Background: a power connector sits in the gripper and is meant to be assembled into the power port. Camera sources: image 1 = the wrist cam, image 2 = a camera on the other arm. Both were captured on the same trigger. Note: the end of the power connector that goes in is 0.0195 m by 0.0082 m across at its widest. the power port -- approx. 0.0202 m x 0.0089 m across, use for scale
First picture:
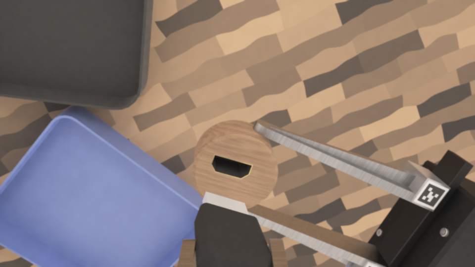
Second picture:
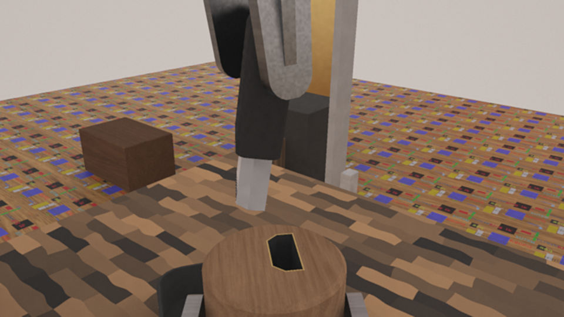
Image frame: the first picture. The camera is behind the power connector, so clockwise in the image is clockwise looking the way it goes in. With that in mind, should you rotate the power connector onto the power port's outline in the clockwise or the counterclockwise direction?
Rotate it in the counterclockwise direction.
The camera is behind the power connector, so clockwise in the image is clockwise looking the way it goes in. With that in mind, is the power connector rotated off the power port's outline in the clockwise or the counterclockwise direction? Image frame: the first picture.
It's rotated off in the clockwise direction.
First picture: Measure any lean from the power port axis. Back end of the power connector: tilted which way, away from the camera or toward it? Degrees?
Toward the camera, 7°
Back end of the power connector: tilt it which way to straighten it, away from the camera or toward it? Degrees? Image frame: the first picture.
Away from the camera, 7°
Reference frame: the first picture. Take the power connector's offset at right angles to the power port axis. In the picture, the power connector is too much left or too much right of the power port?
Too much left
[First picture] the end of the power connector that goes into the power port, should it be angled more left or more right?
right
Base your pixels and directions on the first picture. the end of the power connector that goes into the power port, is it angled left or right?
left
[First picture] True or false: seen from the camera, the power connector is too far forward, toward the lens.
False
